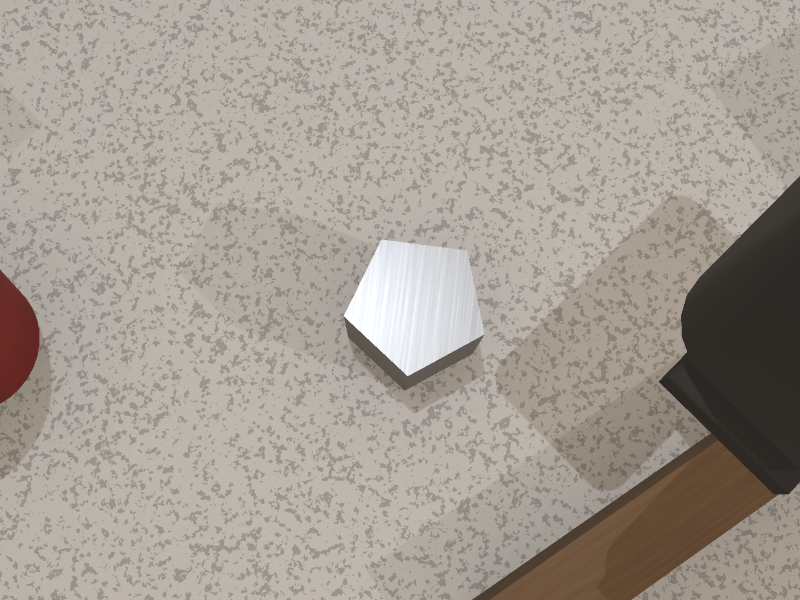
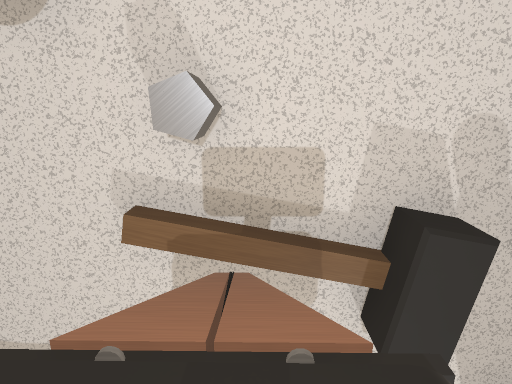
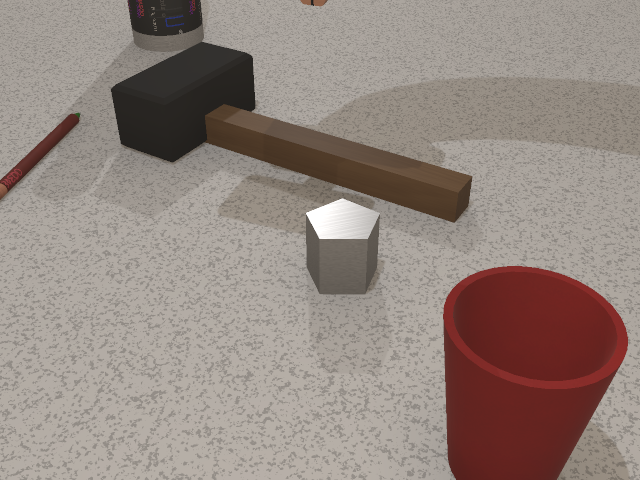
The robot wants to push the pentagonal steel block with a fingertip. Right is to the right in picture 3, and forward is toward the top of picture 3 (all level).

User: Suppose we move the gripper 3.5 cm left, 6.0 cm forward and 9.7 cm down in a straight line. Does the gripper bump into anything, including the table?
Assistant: No.
